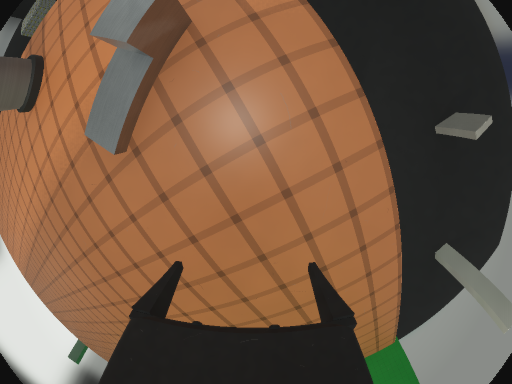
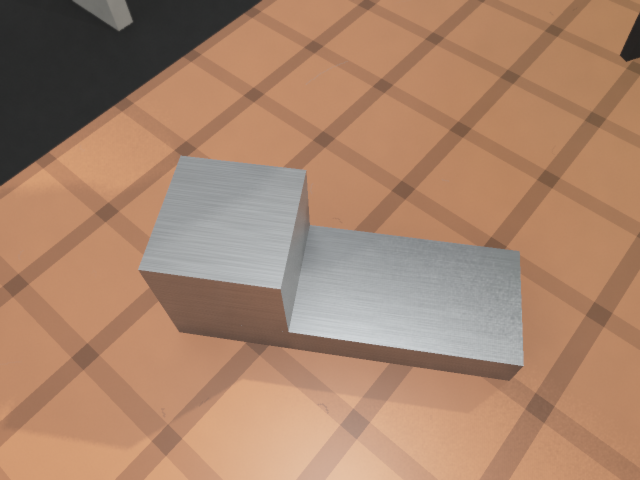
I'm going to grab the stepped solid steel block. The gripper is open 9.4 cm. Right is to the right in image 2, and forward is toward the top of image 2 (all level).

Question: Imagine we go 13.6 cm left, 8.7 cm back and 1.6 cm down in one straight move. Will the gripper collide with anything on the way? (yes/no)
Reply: yes
